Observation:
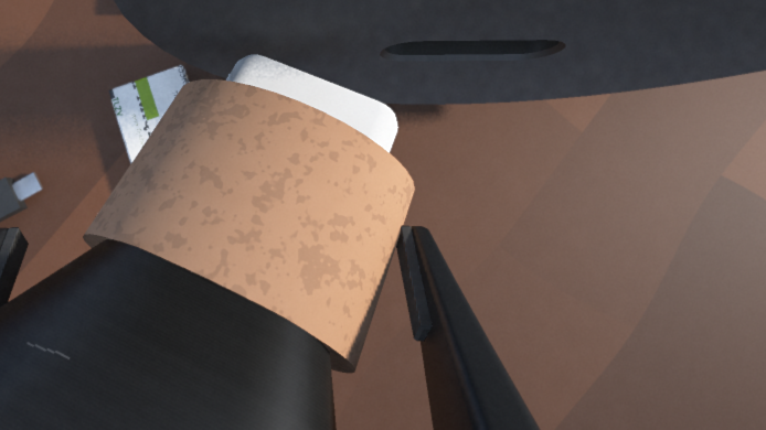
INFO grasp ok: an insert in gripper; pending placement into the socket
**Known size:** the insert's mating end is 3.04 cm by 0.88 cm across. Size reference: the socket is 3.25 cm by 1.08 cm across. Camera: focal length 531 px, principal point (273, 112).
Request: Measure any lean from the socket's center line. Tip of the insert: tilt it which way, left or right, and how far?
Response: 19° to the left
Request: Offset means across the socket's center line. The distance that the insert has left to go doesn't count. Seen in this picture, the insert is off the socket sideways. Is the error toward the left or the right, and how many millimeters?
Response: Toward the left, 27.7 mm
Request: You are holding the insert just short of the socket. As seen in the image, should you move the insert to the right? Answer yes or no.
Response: Yes
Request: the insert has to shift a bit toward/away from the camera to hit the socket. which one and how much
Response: away, 13.3 mm
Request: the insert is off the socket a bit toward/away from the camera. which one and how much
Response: toward, 13.3 mm
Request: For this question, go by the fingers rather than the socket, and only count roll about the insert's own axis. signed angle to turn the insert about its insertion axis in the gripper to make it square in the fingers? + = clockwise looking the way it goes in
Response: -3°
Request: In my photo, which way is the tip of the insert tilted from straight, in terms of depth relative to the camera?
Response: Away from the camera
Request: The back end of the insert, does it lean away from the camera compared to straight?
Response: No
